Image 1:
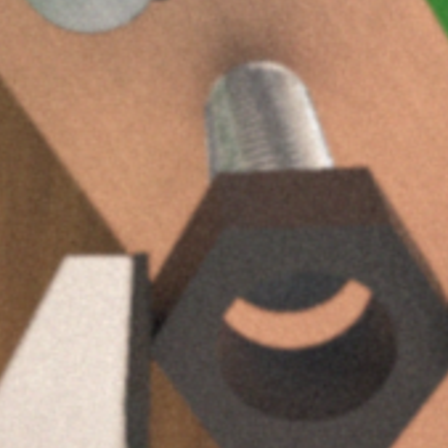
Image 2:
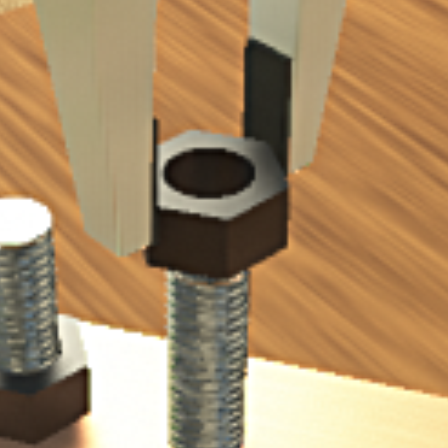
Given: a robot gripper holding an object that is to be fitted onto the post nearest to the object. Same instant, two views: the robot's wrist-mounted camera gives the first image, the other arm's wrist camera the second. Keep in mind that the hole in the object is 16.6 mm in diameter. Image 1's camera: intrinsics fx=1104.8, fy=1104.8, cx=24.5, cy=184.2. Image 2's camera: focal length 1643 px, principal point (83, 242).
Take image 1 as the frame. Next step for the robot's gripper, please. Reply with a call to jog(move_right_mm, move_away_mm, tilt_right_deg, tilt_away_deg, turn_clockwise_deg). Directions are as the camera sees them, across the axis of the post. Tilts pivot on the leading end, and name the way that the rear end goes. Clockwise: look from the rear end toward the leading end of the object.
jog(0.1, 0.1, 0, 0, 0)
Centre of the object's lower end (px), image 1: (291, 279)
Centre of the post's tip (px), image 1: (287, 256)
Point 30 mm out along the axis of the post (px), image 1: (322, 420)
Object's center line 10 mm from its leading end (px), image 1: (301, 329)
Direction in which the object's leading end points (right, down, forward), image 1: [0.12, -0.41, 0.91]
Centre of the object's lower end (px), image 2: (207, 234)
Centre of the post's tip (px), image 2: (208, 257)
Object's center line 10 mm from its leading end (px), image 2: (208, 189)
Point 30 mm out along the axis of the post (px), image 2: (210, 119)
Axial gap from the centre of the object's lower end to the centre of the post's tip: 5.3 mm
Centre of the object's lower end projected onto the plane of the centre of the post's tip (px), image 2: (207, 257)
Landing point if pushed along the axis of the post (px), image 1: (286, 255)
